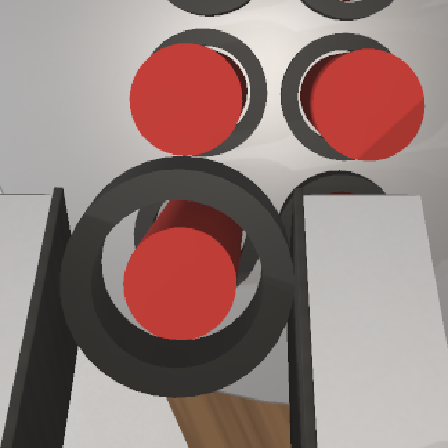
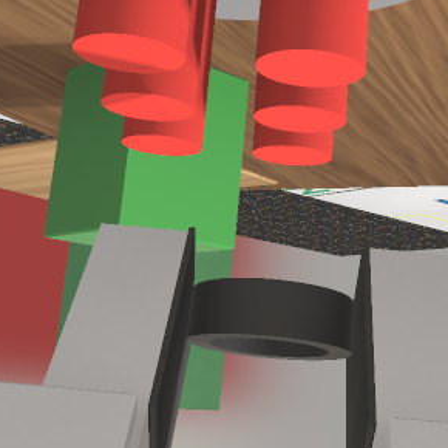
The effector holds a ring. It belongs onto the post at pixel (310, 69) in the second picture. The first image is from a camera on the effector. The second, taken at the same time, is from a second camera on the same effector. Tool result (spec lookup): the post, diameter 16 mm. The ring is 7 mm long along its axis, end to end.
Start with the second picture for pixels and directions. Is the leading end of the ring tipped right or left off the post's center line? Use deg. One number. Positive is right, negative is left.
1

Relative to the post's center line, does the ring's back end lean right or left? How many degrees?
1° left

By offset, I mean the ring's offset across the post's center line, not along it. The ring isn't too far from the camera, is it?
Yes, it is.

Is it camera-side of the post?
No.

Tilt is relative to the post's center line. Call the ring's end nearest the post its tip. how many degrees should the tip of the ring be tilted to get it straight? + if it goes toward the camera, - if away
+5°

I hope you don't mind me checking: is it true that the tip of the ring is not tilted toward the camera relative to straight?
Yes

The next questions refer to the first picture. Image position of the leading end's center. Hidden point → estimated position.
[182, 262]

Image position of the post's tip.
[180, 284]

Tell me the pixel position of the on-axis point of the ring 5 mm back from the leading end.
[179, 276]

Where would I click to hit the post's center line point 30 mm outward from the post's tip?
[156, 345]

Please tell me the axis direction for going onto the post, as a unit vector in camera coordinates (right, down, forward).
[-0.03, 0.02, 1.00]

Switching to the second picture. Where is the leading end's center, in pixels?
[273, 295]

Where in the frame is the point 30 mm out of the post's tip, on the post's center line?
[296, 278]

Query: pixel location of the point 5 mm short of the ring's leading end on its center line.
[270, 330]

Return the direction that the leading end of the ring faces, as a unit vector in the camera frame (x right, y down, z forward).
[0.08, -0.93, 0.37]

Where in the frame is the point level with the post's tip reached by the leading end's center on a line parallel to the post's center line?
[288, 88]

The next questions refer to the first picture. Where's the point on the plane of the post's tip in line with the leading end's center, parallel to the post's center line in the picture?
[200, 217]

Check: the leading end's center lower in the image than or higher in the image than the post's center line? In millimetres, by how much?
9.4 mm higher

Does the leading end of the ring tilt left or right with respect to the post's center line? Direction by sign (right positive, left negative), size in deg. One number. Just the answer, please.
-1
